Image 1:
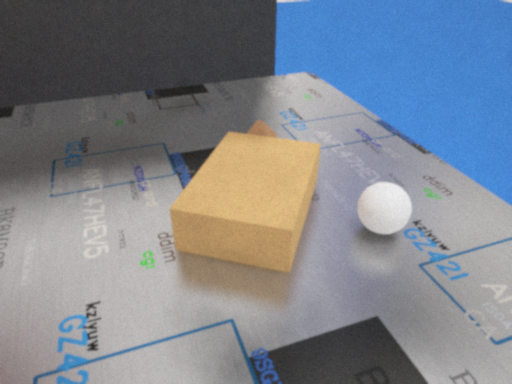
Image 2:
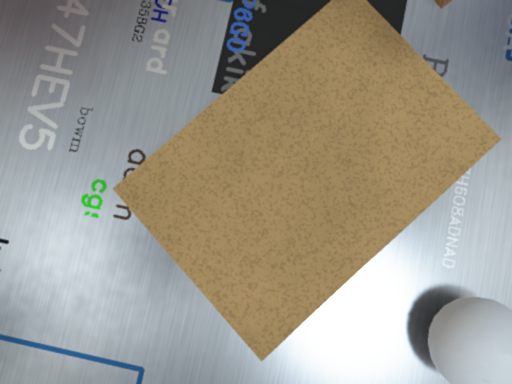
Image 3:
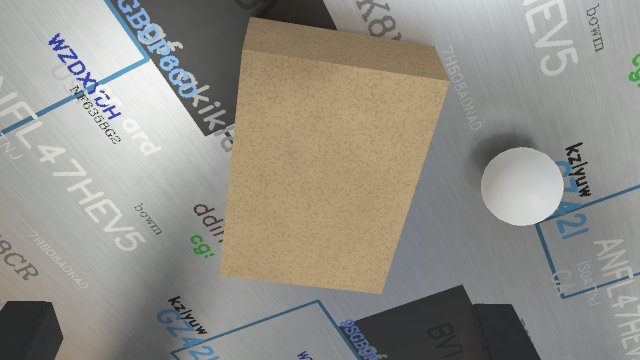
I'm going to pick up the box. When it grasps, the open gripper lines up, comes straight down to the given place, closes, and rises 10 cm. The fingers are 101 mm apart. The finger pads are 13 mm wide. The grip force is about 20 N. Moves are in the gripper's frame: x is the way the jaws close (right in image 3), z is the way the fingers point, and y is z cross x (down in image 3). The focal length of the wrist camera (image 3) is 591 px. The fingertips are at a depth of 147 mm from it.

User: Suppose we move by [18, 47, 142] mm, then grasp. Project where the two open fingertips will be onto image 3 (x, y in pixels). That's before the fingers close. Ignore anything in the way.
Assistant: [217, 164] and [422, 166]

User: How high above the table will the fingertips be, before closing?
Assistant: 30 mm

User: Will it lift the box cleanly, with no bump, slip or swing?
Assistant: Yes
